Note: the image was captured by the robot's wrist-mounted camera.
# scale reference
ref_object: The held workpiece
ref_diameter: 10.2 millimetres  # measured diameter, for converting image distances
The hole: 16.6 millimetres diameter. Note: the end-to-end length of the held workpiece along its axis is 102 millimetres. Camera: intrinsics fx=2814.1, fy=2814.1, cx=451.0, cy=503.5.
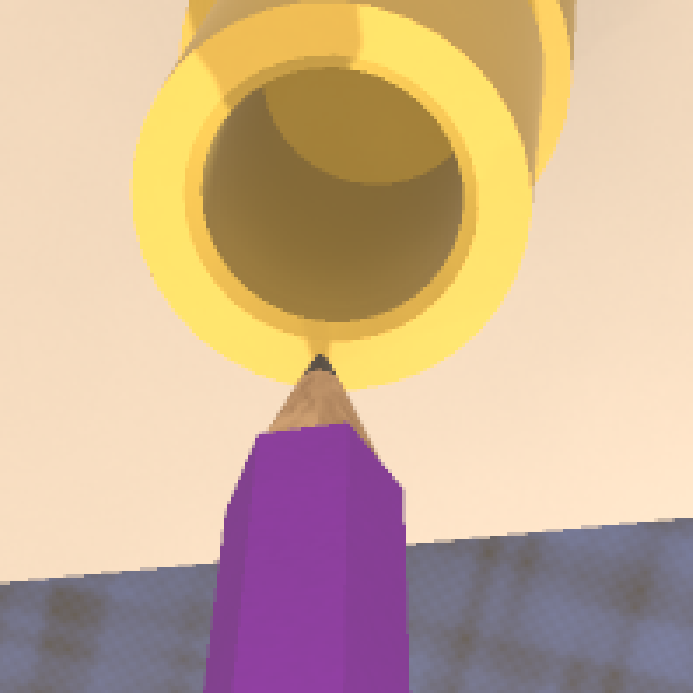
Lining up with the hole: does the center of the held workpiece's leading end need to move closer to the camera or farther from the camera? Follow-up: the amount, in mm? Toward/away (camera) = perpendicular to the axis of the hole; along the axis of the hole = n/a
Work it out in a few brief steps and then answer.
Leading end at (321, 361), hole at (331, 200)
Gap along the axis ≈ 0.2 mm
Pushed straight in, it lands at (321, 360)
Its miss has a component of 155.2 px farther from the camera
Scale that way ≈ 14.99 px/mm
Offset = 155.2 / 14.99 = 10.4 mm
Final answer: 10.4 mm closer

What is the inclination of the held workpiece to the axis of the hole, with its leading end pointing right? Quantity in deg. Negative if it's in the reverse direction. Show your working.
Leading end at (321, 361)
30 mm back along its center line: (312, 546)
If it were straight, that would be at (267, 542)
The difference has a component of 44.0 px right
At about 18.45 px/mm, that's 44.0 / 18.45 = 2.4 mm
Its tail end leans asin(2.4 / 30) = 5° that way, so its leading end points left
Final answer: -5
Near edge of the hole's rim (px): (369, 77)
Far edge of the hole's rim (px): (293, 319)
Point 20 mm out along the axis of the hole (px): (297, 298)
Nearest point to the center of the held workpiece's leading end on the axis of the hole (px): (330, 201)
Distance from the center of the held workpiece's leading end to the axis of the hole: 10.6 mm
